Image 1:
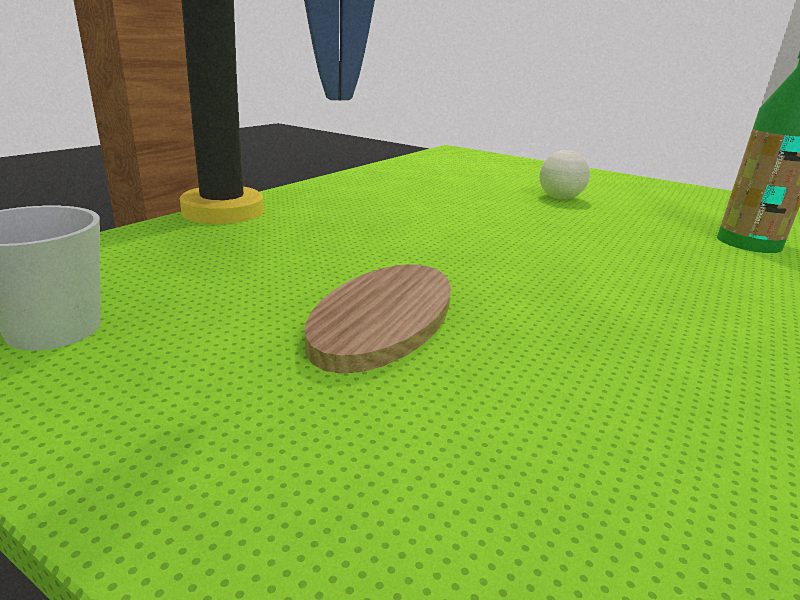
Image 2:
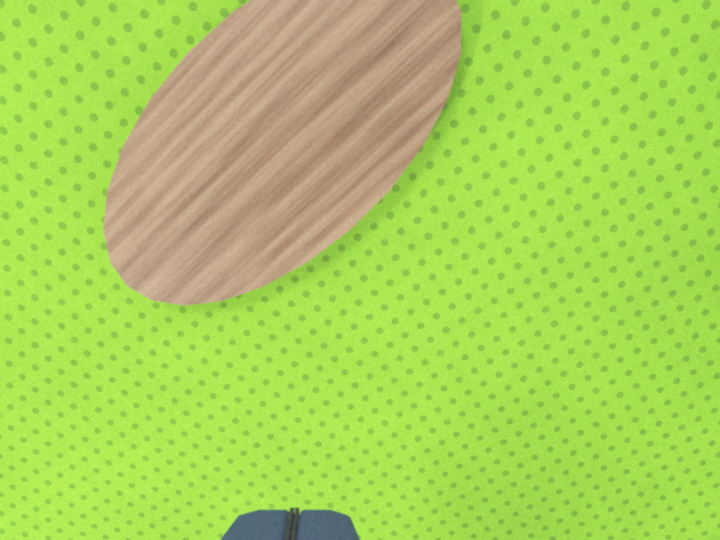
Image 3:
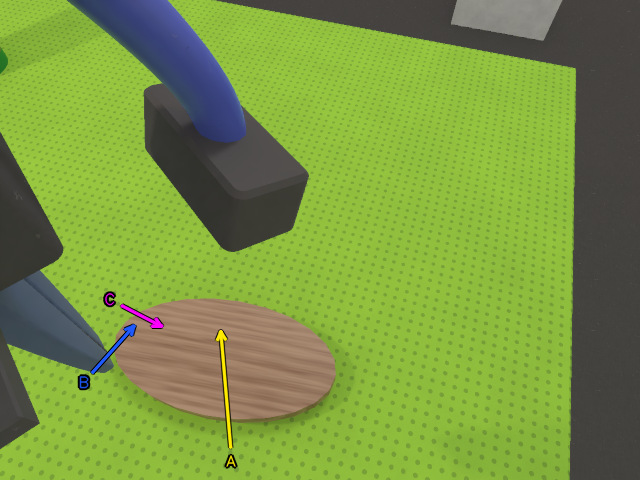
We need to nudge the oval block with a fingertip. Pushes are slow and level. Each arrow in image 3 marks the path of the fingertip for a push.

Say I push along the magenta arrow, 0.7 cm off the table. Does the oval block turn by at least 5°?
No.
